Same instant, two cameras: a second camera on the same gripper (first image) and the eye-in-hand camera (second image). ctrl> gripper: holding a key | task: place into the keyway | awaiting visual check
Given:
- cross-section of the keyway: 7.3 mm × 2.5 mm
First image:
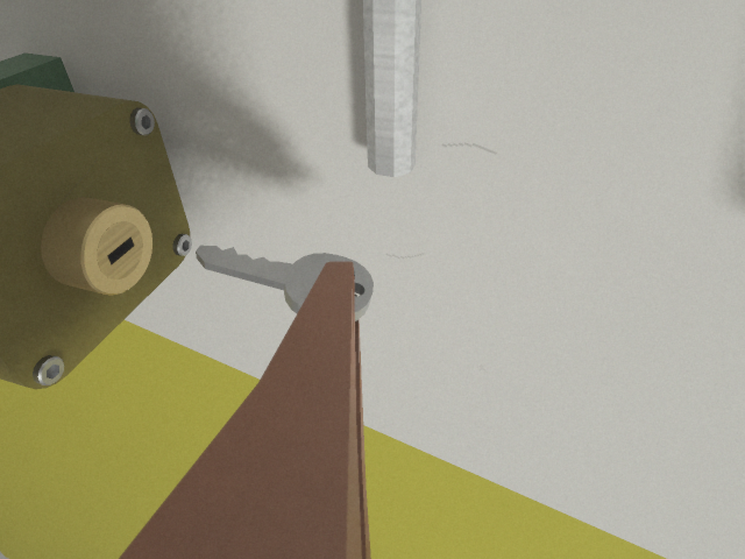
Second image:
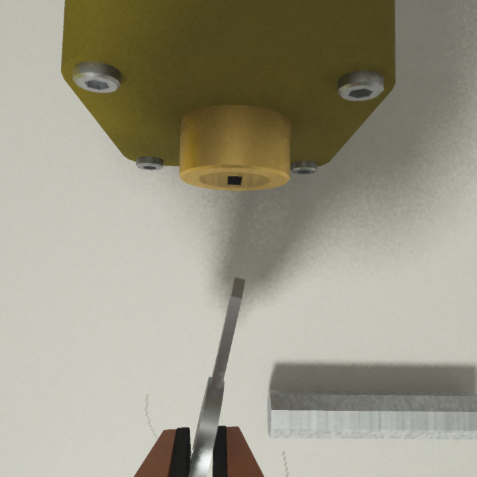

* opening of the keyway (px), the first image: [121, 250]
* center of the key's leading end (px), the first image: [198, 251]
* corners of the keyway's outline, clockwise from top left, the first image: [106, 255], [130, 236], [134, 245], [111, 265]
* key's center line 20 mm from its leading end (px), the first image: [289, 276]
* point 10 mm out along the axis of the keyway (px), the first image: [160, 259]
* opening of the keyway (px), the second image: [234, 180]
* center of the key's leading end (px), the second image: [239, 278]
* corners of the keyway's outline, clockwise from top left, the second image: [227, 175], [242, 176], [240, 184], [227, 184]
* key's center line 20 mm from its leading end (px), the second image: [216, 384]
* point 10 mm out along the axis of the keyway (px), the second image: [233, 236]
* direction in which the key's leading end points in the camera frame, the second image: [0.22, -0.98, -0.03]
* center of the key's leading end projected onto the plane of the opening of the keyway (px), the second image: [241, 184]
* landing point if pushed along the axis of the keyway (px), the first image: [129, 237]

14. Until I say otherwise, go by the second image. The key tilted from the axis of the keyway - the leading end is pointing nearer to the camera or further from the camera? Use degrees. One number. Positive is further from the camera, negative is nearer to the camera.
-7

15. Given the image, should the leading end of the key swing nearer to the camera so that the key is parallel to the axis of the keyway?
no

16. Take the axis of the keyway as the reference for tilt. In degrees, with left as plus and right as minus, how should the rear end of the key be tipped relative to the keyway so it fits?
-11°

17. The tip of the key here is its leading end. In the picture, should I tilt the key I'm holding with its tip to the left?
Yes

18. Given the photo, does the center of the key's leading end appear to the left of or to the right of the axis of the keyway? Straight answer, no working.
right

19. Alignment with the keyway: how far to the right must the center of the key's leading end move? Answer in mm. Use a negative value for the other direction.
-1.3

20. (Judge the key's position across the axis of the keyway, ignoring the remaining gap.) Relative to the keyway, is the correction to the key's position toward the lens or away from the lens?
Toward the lens

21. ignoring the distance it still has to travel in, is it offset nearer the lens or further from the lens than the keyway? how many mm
further from the lens, 3.2 mm
